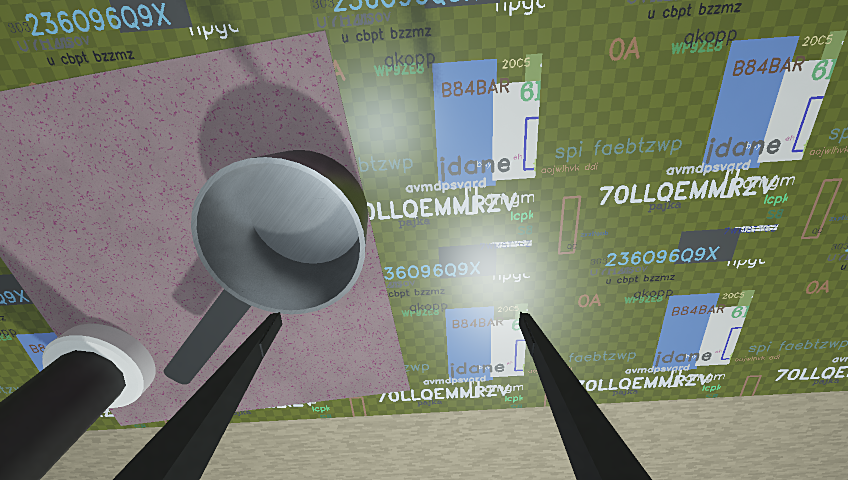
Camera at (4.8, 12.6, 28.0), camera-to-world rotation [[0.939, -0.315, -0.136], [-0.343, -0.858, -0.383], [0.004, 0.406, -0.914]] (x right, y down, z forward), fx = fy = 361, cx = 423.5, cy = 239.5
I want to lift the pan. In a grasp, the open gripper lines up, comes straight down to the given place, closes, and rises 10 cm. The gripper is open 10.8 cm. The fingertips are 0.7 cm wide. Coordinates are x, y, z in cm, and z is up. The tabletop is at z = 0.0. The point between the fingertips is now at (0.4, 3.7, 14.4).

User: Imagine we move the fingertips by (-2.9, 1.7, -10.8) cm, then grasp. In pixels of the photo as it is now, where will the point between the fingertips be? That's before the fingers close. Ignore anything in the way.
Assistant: (362, 221)

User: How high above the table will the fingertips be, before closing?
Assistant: 3.6 cm

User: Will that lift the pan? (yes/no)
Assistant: yes

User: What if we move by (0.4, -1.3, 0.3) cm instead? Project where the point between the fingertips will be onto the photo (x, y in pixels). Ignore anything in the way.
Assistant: (418, 341)

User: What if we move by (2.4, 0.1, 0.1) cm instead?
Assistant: (450, 301)

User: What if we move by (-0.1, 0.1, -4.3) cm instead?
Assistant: (402, 271)

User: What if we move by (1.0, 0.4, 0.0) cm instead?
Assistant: (418, 303)

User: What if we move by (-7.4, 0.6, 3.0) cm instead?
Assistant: (218, 404)

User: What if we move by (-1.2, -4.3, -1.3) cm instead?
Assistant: (409, 372)

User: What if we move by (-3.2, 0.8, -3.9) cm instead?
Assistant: (346, 280)

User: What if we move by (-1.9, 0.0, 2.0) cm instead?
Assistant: (354, 361)
